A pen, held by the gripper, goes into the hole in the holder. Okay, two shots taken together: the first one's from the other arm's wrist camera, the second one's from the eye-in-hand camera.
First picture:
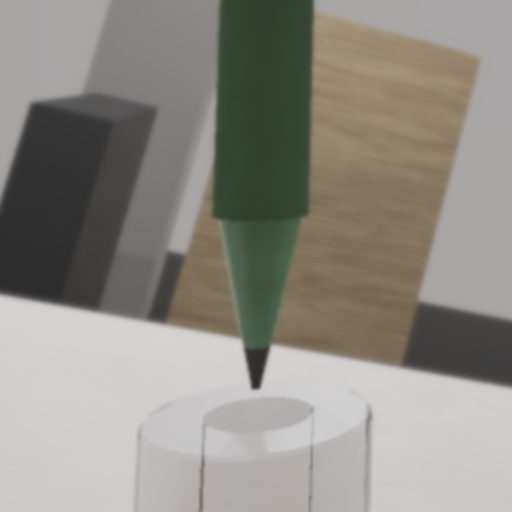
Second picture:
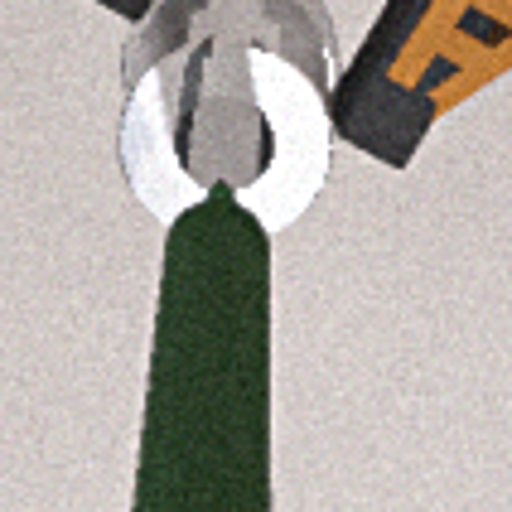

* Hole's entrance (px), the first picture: (259, 413)
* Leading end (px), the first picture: (256, 388)
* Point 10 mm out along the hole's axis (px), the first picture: (263, 312)
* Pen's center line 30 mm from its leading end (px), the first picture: (264, 105)
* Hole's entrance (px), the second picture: (225, 145)
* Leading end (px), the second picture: (221, 183)
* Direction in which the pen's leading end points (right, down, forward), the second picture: [0.00, -0.40, 0.92]
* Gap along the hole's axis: 1 mm
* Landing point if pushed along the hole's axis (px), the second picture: (221, 178)
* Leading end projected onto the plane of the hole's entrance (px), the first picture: (255, 402)
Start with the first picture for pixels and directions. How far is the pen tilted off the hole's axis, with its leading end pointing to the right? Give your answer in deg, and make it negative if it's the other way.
0
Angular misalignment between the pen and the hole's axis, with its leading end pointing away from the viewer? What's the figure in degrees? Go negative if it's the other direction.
1
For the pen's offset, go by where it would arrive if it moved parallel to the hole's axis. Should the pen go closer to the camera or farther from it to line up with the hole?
Closer
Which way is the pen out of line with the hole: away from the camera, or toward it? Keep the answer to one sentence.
It is out of line away from the camera.
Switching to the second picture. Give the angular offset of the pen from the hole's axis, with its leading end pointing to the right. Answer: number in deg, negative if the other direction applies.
0
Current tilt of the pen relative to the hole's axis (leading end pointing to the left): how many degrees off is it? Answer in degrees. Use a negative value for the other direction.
0
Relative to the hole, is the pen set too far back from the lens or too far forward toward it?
Too far back from the lens, 4 mm.
